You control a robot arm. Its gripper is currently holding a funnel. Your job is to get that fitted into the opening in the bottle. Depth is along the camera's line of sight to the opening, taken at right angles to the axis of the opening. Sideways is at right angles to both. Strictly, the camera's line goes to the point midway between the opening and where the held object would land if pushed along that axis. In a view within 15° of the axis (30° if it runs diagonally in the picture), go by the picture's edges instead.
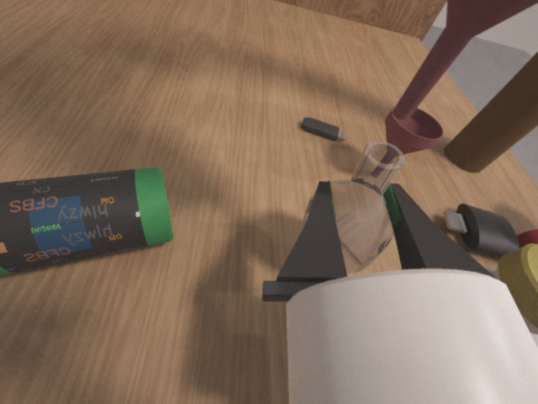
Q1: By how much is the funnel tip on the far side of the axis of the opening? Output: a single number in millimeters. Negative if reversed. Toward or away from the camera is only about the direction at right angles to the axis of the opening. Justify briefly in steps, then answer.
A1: Tip at x=400, y=115, opening at x=384, y=153
Gap along the axis ≈ 13.1 mm
Pushed straight in, it lands at x=386, y=140
Its miss has a component of 13.3 px further from the camera
Scale that way ≈ 1.47 px/mm
Offset = 13.3 / 1.47 = 9.0 mm
Final answer: 9.0
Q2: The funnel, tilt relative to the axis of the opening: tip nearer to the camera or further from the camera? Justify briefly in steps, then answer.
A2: Tip at x=400, y=115
30 mm back along its center line: x=457, y=33
If it were straight, that would be at x=444, y=32
The difference has a component of 2.9 px further from the camera
At about 1.22 px/mm, that's 2.9 / 1.22 = 2.4 mm
Its back end leans asin(2.4 / 30) = 5° that way, so its tip points nearer to the camera
Final answer: nearer
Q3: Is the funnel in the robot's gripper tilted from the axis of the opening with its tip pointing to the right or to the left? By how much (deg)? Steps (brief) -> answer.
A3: Tip at x=400, y=115
30 mm back along its center line: x=457, y=33
If it were straight, that would be at x=444, y=32
The difference has a component of 12.7 px to the right
At about 3.47 px/mm, that's 12.7 / 3.47 = 3.7 mm
Its back end leans asin(3.7 / 30) = 7° that way, so its tip points to the left
Final answer: 7° left
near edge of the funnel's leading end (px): x=398, y=118
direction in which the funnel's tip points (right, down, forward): [-0.19, 0.57, 0.80]
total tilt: 8°
